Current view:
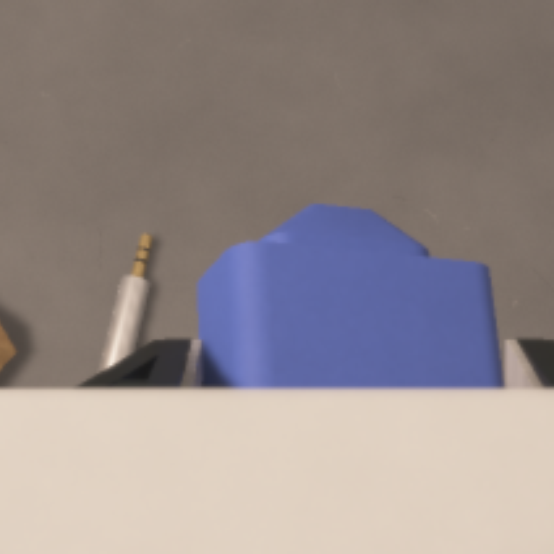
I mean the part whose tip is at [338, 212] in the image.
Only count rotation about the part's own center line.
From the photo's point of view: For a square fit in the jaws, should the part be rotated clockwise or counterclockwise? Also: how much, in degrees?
21.9° counterclockwise
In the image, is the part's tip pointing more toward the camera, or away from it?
Away
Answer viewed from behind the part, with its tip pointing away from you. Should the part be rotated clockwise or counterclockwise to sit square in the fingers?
Counterclockwise
